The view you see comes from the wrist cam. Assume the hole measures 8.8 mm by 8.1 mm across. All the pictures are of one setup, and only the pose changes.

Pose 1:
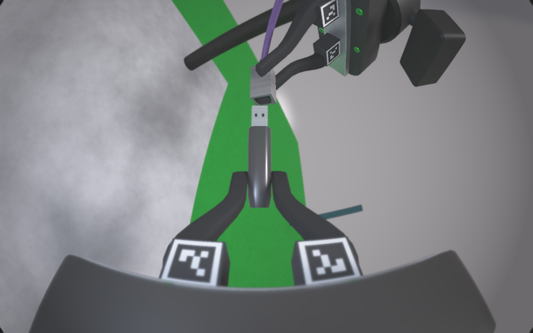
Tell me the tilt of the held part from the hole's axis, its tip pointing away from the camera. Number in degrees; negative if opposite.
-1
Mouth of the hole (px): x=263, y=100

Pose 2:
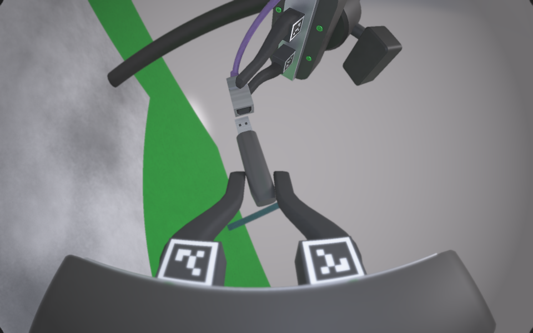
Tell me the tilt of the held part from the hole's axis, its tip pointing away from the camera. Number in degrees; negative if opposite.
20
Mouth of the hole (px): x=244, y=110

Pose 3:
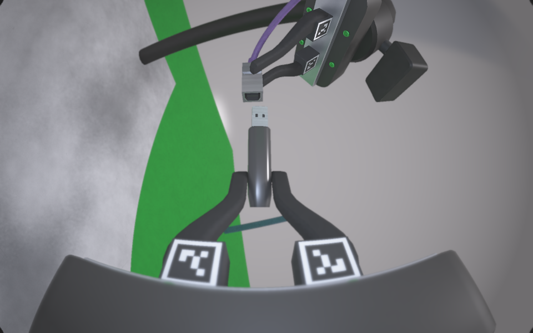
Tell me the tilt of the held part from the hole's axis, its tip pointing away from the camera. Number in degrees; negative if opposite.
-2
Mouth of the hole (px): x=252, y=96

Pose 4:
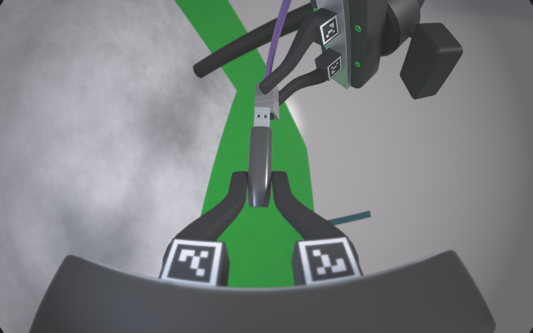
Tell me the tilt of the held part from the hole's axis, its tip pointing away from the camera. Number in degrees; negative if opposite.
2
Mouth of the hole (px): x=267, y=117

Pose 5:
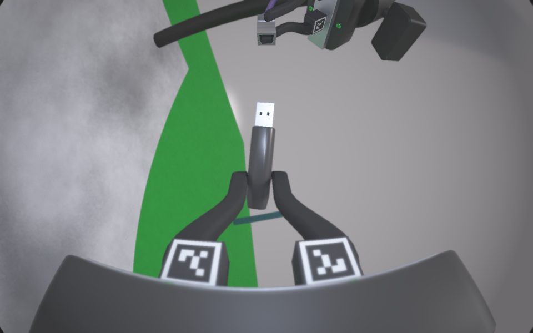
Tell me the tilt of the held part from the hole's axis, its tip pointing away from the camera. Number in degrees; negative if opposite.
-14
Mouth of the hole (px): x=266, y=39

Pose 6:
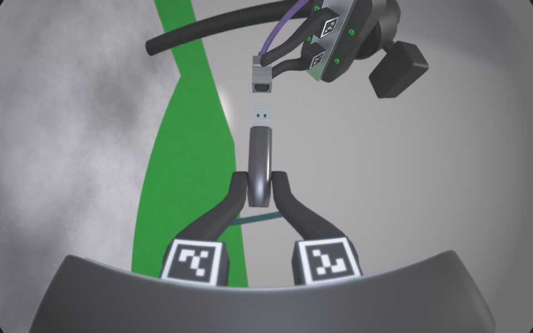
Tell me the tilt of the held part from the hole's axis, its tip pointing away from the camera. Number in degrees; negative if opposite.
0
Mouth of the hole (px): x=261, y=87

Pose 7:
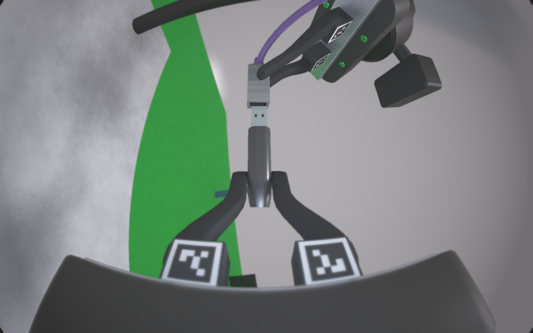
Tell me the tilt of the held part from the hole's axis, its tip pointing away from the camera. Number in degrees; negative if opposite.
9
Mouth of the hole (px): x=258, y=105
